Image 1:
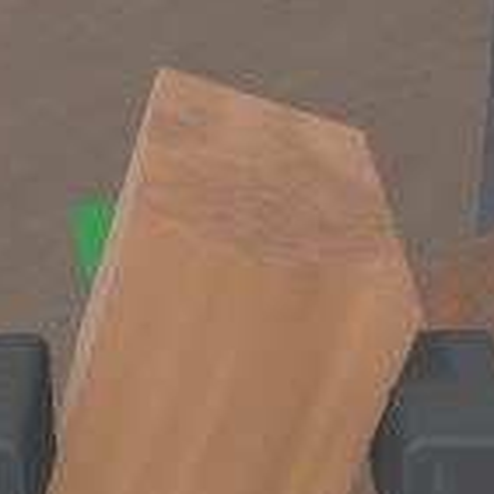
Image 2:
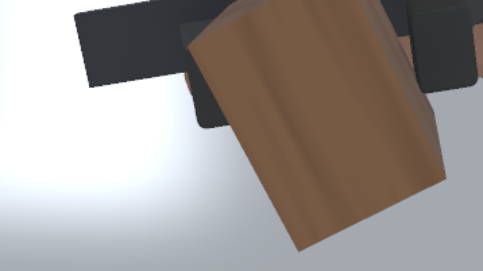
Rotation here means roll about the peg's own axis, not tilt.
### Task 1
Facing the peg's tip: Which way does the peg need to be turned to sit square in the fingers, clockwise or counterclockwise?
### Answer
Clockwise
